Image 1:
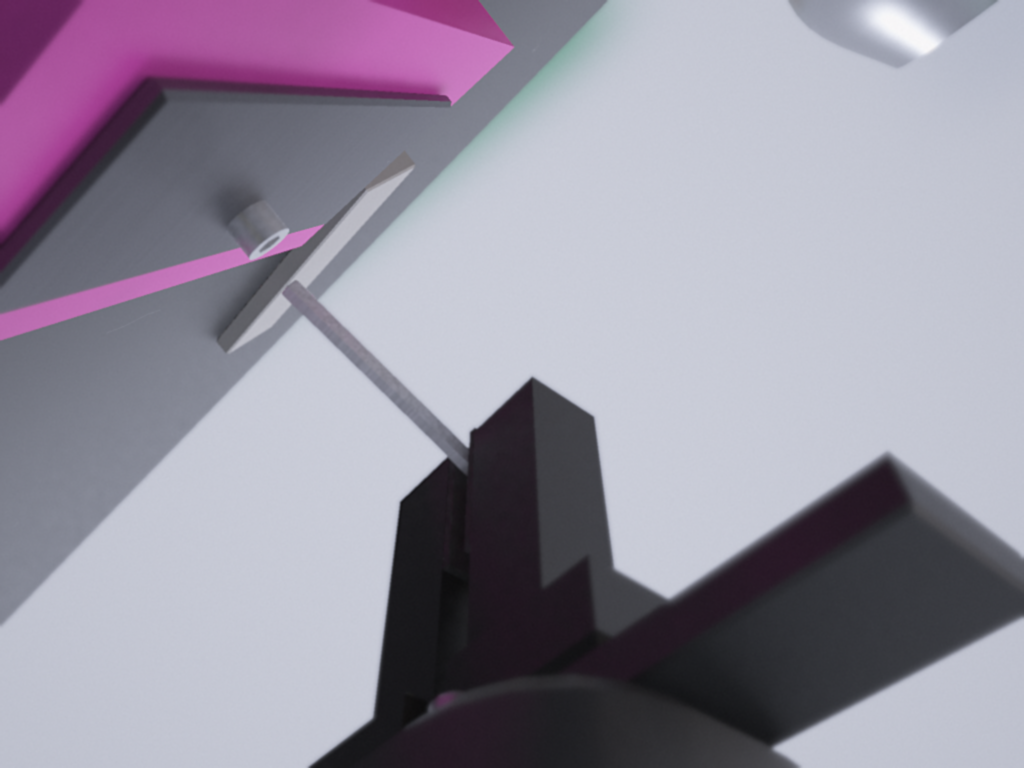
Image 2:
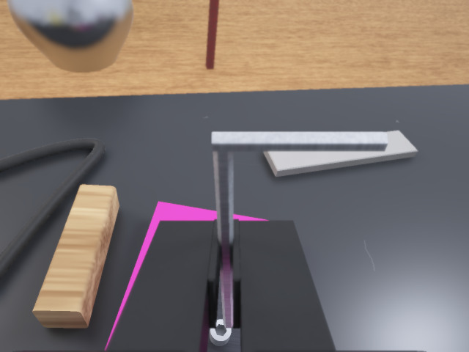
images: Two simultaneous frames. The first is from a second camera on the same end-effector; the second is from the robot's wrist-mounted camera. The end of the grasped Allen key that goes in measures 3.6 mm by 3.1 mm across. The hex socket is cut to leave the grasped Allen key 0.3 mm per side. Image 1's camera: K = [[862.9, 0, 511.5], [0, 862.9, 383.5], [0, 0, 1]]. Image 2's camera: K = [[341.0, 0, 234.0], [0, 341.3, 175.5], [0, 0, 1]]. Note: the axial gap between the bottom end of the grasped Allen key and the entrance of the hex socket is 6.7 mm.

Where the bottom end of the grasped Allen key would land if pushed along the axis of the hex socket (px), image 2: (226, 330)
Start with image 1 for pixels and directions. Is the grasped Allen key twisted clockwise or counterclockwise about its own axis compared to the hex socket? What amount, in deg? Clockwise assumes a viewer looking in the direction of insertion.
Counterclockwise, 7°
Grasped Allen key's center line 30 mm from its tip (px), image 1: (429, 424)
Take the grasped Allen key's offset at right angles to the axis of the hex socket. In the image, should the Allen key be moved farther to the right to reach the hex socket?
Yes
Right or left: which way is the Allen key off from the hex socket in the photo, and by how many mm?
Left, 1.8 mm
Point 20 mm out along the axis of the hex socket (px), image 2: (226, 306)
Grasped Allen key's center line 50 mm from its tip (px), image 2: (225, 239)
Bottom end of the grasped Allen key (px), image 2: (228, 323)
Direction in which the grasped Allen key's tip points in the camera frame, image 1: [-0.71, -0.70, -0.05]
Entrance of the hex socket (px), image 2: (220, 330)
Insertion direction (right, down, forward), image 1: [-0.62, -0.78, -0.09]
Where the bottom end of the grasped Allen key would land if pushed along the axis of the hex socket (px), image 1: (261, 252)
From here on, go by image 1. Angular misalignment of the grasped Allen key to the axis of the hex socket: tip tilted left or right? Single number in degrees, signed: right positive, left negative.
-6
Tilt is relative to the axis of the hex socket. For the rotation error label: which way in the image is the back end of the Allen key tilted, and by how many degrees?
Right, 6°
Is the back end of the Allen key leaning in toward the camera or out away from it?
toward
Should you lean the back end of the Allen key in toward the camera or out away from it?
away
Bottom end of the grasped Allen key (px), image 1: (289, 286)
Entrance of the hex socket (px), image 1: (269, 244)
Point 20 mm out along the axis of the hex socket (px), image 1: (354, 347)
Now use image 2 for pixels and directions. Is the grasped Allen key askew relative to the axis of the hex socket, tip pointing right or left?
Right
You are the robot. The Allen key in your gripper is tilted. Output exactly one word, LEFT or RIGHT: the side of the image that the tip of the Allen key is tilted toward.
RIGHT
